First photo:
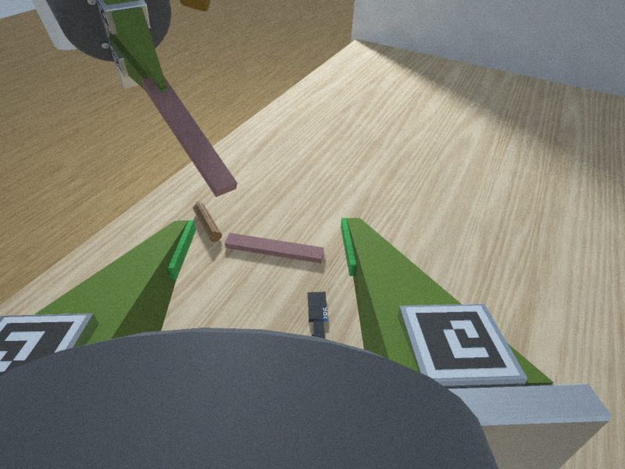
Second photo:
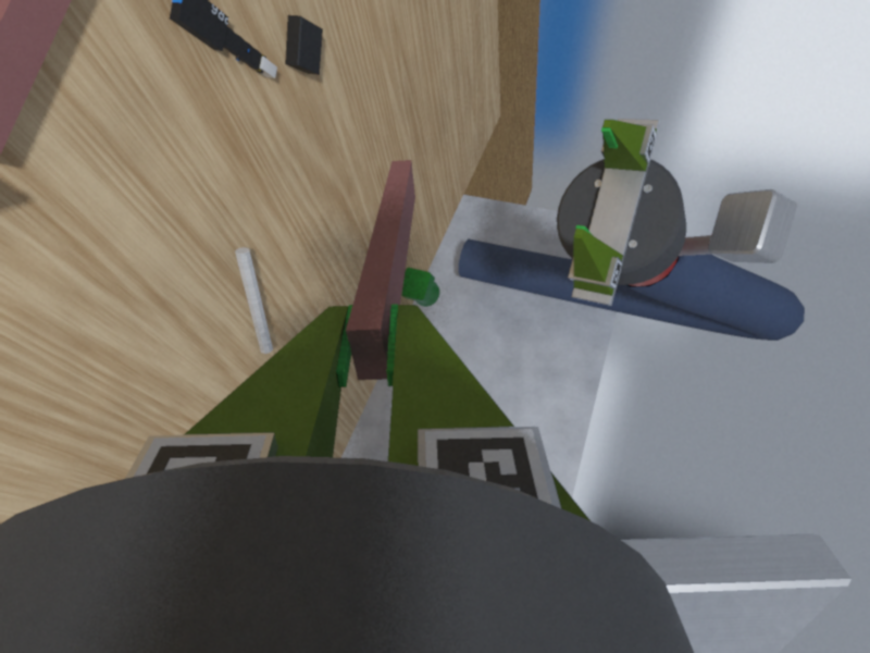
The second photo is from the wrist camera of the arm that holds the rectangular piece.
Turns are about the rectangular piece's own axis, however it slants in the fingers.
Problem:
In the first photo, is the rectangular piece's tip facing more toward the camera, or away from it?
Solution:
Toward
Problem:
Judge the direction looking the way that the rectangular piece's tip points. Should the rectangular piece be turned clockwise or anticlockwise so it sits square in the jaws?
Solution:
Clockwise
